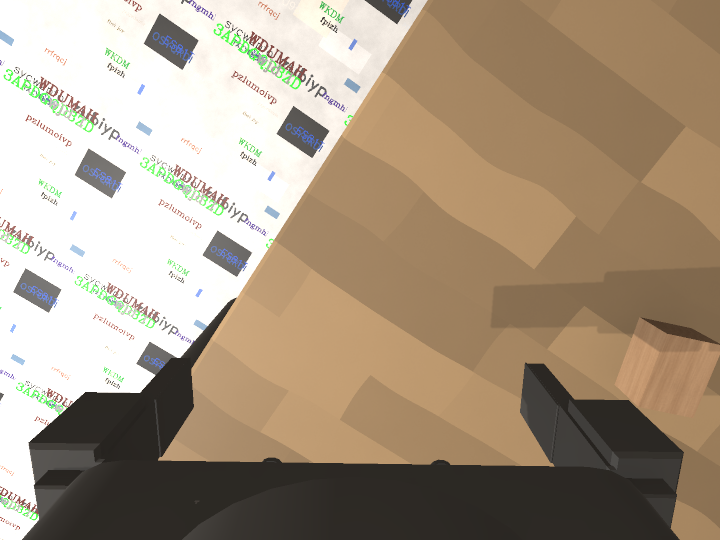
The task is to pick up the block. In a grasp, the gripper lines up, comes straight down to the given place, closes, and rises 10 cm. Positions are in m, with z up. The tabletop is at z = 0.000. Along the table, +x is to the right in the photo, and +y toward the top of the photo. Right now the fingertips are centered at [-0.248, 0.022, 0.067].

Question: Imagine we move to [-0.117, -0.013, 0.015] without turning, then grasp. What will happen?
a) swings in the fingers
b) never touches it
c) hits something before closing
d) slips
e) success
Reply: e

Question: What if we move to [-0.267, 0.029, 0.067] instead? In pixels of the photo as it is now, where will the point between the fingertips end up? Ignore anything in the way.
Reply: [298, 364]

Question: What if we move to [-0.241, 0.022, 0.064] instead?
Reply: [379, 381]

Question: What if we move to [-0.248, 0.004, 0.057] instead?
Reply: [357, 420]

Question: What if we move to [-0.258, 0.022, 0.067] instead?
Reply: [325, 385]
